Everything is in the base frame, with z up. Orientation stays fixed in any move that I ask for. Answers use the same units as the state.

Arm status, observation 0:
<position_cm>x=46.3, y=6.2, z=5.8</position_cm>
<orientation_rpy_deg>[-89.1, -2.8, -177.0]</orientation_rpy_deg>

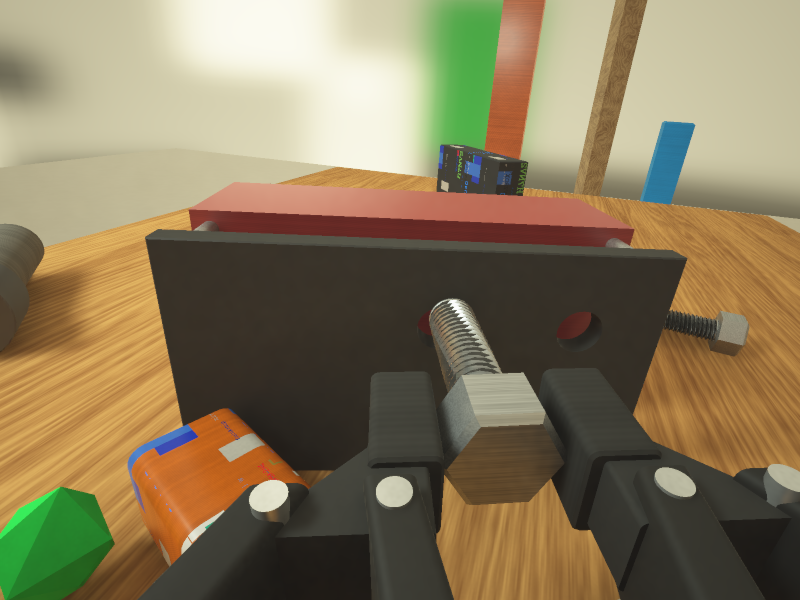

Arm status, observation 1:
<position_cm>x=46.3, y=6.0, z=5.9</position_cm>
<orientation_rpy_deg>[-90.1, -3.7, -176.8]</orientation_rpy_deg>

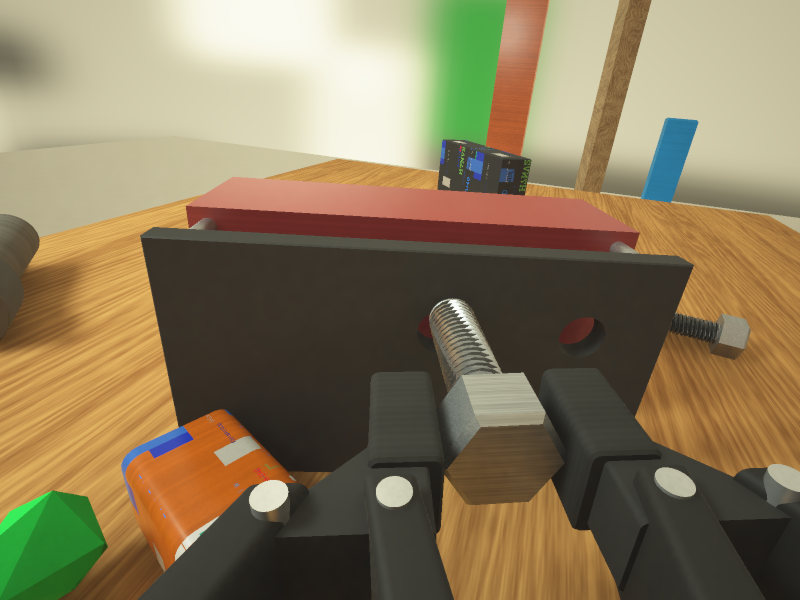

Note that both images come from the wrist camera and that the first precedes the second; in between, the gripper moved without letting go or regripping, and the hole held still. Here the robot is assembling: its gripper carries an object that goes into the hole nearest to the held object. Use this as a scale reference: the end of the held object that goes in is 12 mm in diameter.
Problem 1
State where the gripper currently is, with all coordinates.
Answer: x=46.3, y=6.0, z=5.9
